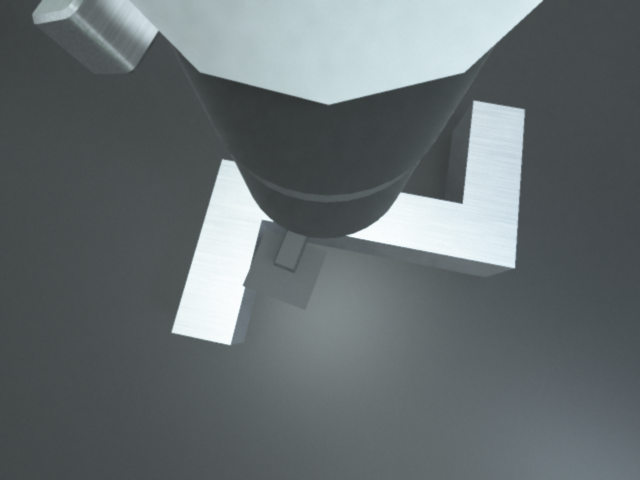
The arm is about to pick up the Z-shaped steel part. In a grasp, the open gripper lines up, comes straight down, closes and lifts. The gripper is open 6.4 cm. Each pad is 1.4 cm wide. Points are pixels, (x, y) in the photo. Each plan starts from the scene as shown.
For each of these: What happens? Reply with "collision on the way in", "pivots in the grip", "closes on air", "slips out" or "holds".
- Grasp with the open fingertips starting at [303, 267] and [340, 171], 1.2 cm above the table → pivots in the grip
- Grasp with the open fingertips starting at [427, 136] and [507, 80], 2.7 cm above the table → slips out
